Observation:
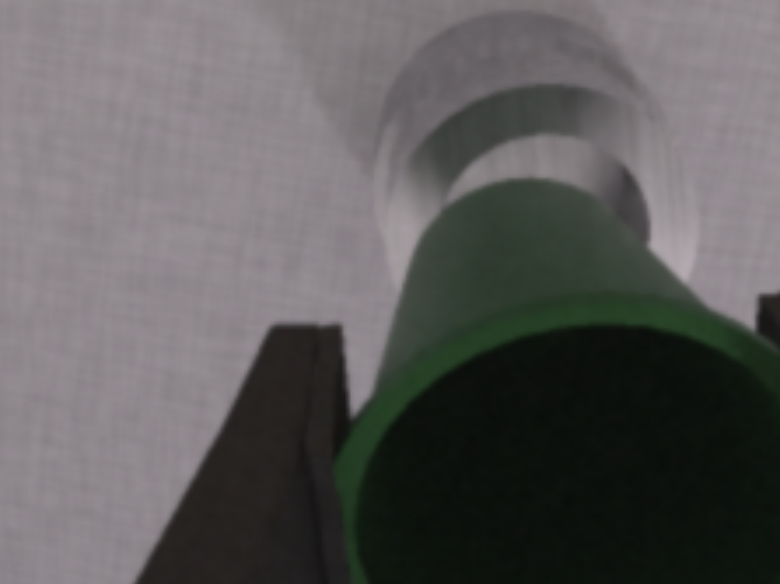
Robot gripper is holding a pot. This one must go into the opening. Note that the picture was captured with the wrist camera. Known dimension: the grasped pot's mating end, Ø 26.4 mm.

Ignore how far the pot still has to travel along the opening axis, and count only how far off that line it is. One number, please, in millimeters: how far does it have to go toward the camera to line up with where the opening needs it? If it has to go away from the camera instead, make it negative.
-5.8 mm
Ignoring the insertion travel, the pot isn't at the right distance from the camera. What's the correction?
Move it farther from the camera.
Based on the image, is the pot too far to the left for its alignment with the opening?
Yes
